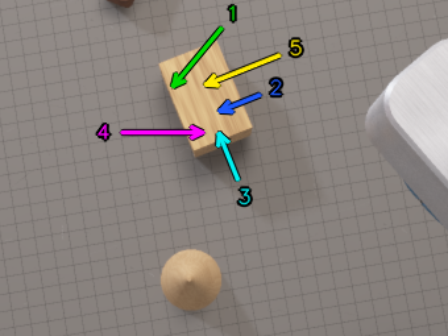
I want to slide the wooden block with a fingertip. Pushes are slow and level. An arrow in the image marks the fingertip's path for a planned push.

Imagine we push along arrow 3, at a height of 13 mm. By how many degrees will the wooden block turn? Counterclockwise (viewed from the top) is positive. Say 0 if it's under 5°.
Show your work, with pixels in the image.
The push goes from (237, 179) to (219, 133).
In the image, it goes mostly up.
The center of mass is at (205, 100).
The push's line passes through the center of mass.
Pushing up, through the center of mass, slides it with almost no turn.
Answer: 0
